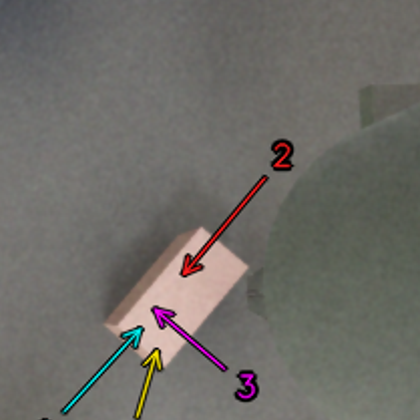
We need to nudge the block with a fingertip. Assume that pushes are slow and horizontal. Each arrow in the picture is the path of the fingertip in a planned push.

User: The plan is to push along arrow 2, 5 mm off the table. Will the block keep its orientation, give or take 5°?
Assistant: Yes
